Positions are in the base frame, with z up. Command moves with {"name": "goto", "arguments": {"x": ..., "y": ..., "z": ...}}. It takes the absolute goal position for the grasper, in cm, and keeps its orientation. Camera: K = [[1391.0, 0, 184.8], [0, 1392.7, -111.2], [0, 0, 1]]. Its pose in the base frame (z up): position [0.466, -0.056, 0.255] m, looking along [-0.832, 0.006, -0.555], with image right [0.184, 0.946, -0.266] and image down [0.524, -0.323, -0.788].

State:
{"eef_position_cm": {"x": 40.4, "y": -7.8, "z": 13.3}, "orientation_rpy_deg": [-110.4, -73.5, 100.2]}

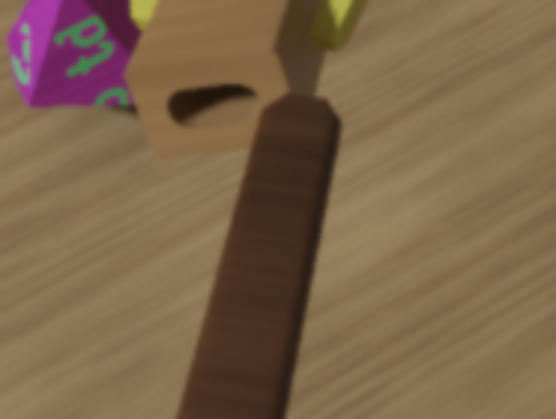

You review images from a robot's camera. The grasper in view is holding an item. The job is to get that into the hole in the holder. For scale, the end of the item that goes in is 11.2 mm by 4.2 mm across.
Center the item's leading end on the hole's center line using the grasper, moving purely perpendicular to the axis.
{"name": "goto", "arguments": {"x": 39.9, "y": -9.1, "z": 13.2}}
